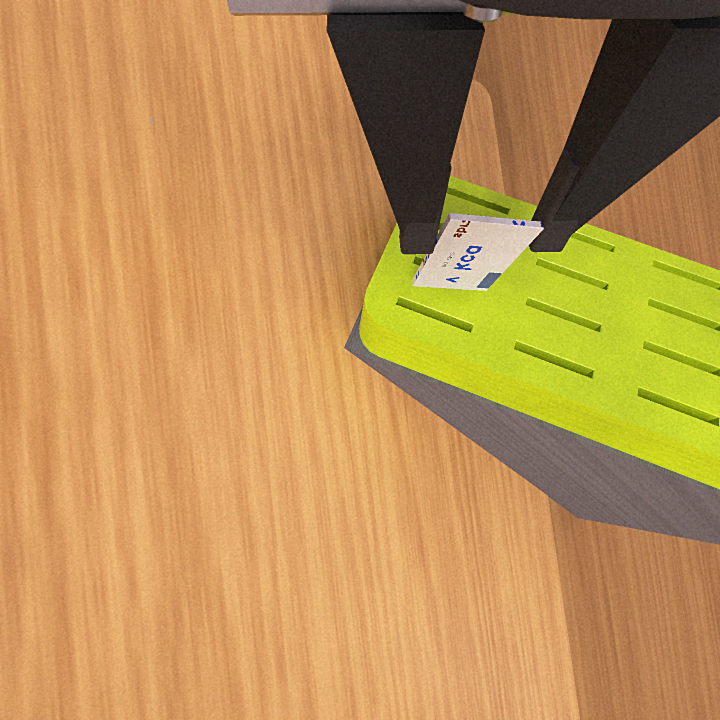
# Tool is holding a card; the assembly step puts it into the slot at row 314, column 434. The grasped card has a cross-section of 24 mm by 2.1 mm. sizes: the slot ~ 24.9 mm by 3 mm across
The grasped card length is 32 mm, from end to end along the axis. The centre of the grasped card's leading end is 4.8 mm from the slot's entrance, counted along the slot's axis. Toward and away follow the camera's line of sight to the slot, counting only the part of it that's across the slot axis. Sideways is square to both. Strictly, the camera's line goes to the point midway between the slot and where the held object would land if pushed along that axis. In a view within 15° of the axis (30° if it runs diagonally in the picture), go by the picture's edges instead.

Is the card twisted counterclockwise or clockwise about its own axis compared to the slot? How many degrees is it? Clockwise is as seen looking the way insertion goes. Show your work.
Across its leading end, its midline runs from (412, 283) to (485, 288)
Matched to the slot, that would run from (414, 270) to (484, 301)
So it's rolled about 23° counterclockwise
=> counterclockwise, 23 degrees

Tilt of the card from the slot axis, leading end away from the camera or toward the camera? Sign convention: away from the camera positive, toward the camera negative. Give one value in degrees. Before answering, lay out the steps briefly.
If it were straight, the card would be seen about 37° from end-on
It's seen about 36° from end-on
Its tail end leans 37 - 36 = 1° toward the camera, so its leading end points away from the camera
=> 1

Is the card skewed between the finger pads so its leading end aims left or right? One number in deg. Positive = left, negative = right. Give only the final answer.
9

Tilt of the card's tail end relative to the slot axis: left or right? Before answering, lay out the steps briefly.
Leading end at (449, 285)
30 mm back along its center line: (493, 225)
If it were straight, that would be at (483, 218)
The difference has a component of 12.5 px right
At about 4.12 px/mm, that's 12.5 / 4.12 = 3.0 mm
Its tail end leans asin(3.0 / 30) = 6° that way, so its leading end points left
=> right

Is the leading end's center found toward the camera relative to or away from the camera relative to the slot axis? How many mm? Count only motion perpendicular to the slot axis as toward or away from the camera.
away, 8.5 mm

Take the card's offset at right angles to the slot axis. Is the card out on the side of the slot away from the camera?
Yes

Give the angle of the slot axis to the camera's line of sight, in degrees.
33 degrees

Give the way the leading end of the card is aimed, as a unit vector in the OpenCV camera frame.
[-0.16, 0.32, 0.93]

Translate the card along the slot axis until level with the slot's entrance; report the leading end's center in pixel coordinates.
(445, 294)
